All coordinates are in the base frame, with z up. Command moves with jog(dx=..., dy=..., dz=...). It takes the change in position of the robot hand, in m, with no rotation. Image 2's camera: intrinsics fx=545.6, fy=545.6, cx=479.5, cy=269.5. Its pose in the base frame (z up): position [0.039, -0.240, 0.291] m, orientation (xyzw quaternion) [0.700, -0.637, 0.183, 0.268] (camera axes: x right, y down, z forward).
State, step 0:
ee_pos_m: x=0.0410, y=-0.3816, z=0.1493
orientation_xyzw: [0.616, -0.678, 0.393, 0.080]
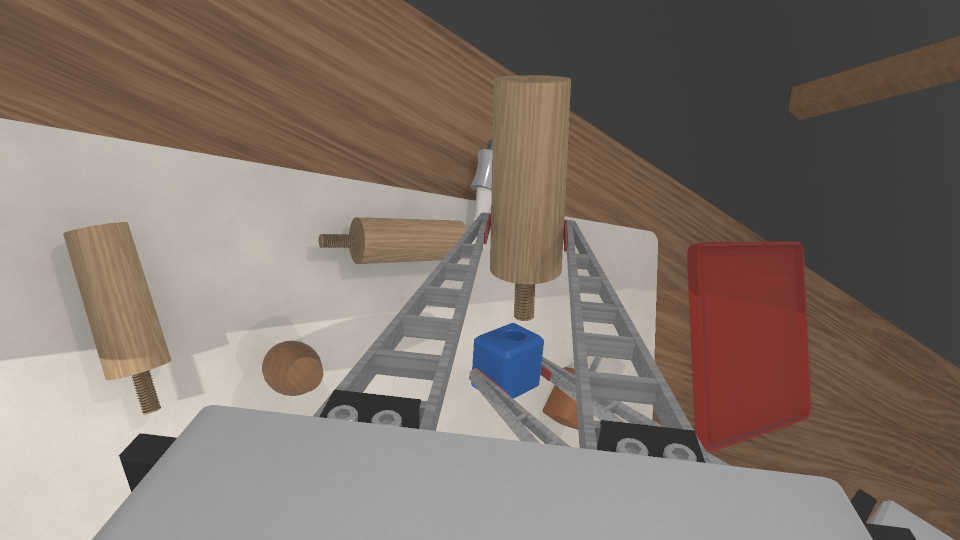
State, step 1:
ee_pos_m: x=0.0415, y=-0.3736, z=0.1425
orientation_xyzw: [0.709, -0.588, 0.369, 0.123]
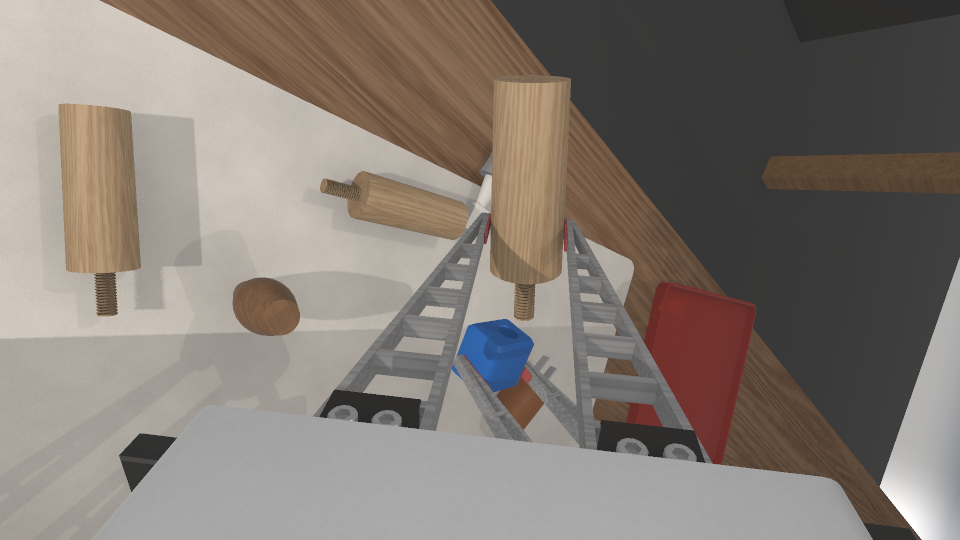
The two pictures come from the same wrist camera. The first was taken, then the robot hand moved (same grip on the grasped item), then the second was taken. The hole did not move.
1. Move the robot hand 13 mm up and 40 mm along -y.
jog(dx=0.0000, dy=-0.0400, dz=0.0130)
